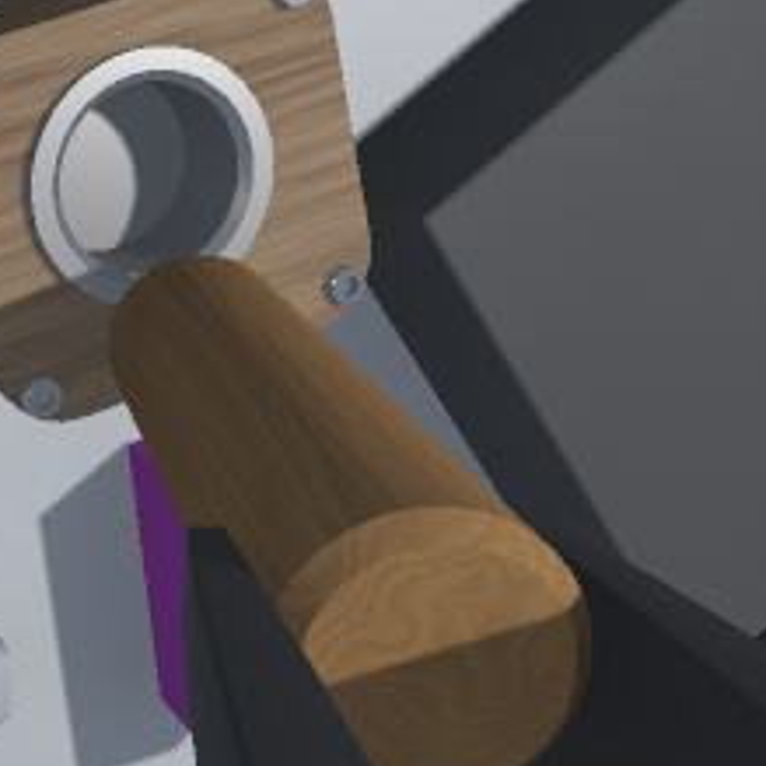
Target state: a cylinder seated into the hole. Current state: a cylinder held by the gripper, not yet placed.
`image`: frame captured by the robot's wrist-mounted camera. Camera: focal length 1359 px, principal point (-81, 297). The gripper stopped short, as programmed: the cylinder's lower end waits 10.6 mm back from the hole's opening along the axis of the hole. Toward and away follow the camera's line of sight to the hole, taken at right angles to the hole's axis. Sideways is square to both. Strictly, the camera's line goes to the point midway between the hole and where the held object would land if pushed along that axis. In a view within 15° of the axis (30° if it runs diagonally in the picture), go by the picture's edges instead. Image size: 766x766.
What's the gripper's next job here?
Swing the cylinder's rear end 7° up in the image and 15° farther from the camera, pivoting on its tip. Shift the cylinder 17.0 mm up in the image and 9.9 mm closer to the camera. Then guide it straight in.
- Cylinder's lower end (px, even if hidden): (194, 338)
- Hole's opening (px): (155, 180)
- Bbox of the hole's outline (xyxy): [64, 81, 243, 276]
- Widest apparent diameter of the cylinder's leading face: 150 px
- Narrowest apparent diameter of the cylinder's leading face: 140 px
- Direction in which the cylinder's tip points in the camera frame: [0.00, -0.24, 0.97]
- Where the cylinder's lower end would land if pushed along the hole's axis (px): (159, 318)
